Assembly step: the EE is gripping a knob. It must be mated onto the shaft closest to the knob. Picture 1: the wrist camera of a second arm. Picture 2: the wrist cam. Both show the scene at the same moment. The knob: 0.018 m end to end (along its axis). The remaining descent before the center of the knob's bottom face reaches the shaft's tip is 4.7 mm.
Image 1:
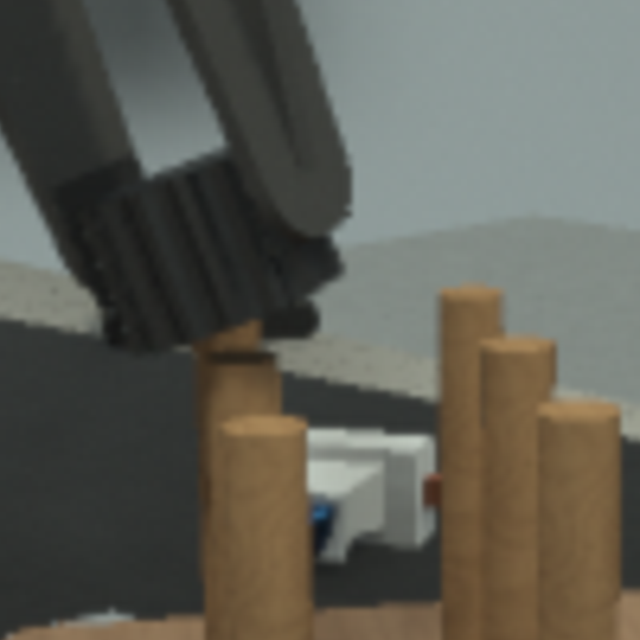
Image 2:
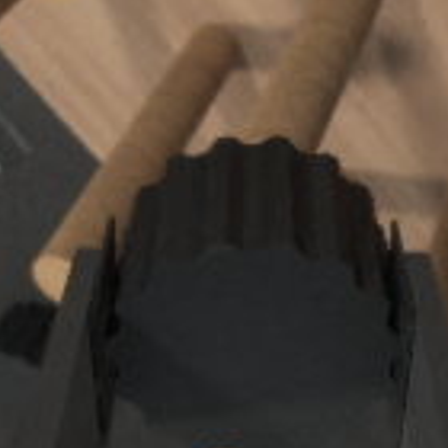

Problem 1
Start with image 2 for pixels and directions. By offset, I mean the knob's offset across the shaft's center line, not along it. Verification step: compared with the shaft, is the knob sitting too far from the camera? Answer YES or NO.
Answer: YES
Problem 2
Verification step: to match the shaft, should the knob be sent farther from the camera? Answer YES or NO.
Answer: NO
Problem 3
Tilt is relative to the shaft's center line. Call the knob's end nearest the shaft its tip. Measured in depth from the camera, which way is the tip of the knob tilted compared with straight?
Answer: Away from the camera
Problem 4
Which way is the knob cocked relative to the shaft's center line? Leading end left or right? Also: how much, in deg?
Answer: 14° left
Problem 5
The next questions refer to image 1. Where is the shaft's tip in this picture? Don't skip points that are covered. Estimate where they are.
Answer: [242, 356]
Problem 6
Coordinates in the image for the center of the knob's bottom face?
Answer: [238, 312]
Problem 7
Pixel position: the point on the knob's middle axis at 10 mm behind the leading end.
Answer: [206, 232]
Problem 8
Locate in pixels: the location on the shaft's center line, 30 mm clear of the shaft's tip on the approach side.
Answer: [232, 96]
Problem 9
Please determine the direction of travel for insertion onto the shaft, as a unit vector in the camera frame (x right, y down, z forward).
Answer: [0.03, 0.97, 0.26]
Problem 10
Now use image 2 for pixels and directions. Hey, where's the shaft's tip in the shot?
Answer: [250, 198]
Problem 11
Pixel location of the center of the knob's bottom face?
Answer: [254, 246]
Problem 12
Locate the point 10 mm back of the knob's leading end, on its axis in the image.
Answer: [253, 306]
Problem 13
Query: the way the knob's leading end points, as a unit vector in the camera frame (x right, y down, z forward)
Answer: [-0.01, -0.36, 0.93]
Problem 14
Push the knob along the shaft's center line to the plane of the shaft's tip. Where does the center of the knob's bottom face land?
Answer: [268, 216]
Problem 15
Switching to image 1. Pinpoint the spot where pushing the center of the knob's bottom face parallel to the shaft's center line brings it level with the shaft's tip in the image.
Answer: [239, 351]
